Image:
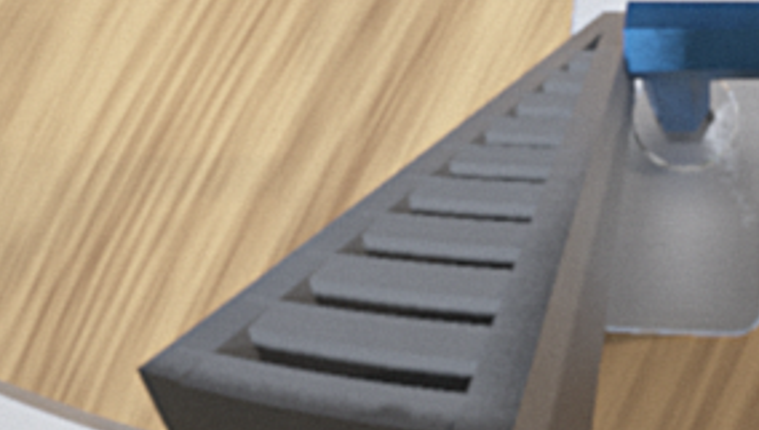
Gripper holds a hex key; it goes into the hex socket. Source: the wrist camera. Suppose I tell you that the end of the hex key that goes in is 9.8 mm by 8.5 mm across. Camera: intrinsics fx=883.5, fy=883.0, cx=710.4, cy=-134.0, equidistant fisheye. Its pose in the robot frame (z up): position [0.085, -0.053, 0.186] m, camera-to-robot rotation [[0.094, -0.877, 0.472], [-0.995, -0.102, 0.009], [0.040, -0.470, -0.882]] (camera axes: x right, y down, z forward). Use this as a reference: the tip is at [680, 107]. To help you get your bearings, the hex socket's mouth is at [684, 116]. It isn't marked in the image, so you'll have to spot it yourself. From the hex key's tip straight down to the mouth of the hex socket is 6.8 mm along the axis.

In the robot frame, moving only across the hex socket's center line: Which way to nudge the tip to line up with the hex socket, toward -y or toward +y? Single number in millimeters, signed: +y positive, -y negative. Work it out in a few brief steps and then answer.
Move to the right ≈ 0.7 mm, along [0.09, -1.00, 0.00]
Move toward the bottom of the picture ≈ 0.1 mm, along [-1.00, -0.09, 0.00]
y: 0.7 × -1.0 + 0.1 × -0.09 = -0.7 mm
So: -0.7
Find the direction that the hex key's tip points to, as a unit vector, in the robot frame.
[0.03, -0.04, -1.00]
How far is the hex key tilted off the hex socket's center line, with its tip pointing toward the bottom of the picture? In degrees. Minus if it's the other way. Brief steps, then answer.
Tip at [680, 107]
30 mm back along its center line: [673, 64]
If it were straight, that would be at [682, 57]
The difference has a component of 6.3 px toward the bottom of the picture
At about 7.45 px/mm, that's 6.3 / 7.45 = 0.8 mm
Its tail end leans asin(0.8 / 30) = 2° that way, so its tip points toward the top of the picture
So: -2
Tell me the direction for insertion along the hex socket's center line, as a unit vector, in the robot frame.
[0.00, 0.00, -1.00]
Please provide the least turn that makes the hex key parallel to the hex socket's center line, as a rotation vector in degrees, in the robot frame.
[2, 2, 0]
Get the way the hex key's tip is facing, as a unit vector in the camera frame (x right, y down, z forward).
[0.00, 0.45, 0.90]
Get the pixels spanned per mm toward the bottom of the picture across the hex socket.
5.8
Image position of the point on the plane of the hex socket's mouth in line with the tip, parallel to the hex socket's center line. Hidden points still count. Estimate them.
[680, 116]
